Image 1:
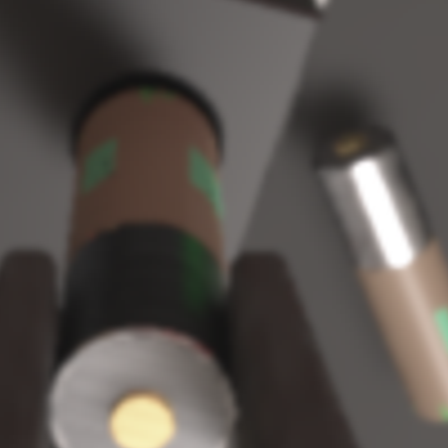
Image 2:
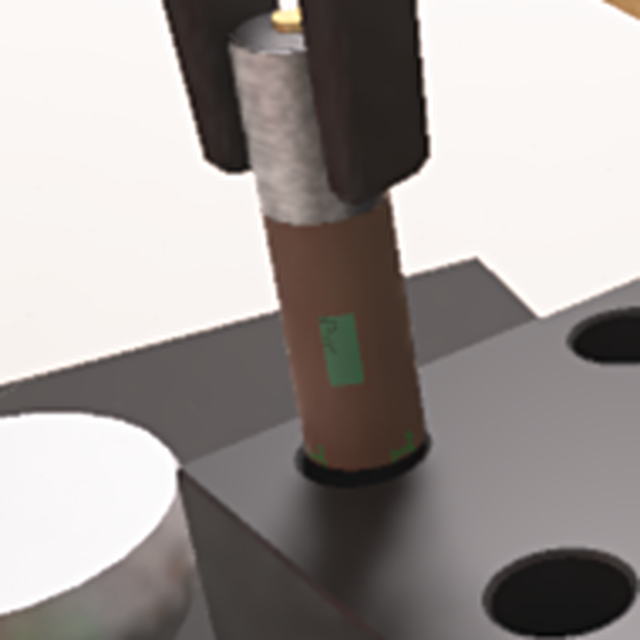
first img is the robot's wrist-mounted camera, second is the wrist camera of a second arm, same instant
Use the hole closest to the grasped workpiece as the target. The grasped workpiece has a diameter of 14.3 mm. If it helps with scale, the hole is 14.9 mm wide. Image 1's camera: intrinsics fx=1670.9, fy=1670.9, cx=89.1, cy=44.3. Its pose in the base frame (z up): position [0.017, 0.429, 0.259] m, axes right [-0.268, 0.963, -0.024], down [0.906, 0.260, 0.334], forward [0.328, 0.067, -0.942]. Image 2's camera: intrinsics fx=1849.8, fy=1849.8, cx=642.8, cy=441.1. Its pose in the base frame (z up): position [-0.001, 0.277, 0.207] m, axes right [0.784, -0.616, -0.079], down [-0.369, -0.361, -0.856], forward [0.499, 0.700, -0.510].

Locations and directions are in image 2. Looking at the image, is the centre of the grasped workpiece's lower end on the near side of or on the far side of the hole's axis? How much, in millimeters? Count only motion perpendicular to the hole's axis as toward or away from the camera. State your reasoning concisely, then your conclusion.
Image 2: leading end at [366, 439], hole at [363, 450]
Image 1: leading end at [147, 153], hole at [146, 142]
Let g be the gap along the axis, d the offset away from image 2's camera, and s the offset to the right in image 2
s ≈ 0.6 mm
In image 2 it looks 1.2 mm out along the axis: 0.87 g + 0.5 d = 1.2
In image 1 it looks 0.0 mm across the axis (right is positive): 0.73 d - 0.68 s = 0.0
Solving: g = 1.1 mm, d = 0.6 mm
Answer: far side, 0.6 mm
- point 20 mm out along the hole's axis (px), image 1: [148, 226]
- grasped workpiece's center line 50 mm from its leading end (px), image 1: [142, 415]
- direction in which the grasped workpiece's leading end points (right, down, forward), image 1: [0.04, -0.33, 0.94]
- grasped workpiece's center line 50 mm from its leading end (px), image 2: [296, 27]
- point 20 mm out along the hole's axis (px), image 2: [335, 298]
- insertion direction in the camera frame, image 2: [0.08, 0.86, 0.51]
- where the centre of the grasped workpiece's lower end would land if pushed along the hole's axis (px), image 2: [367, 447]
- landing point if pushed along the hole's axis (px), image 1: [147, 149]
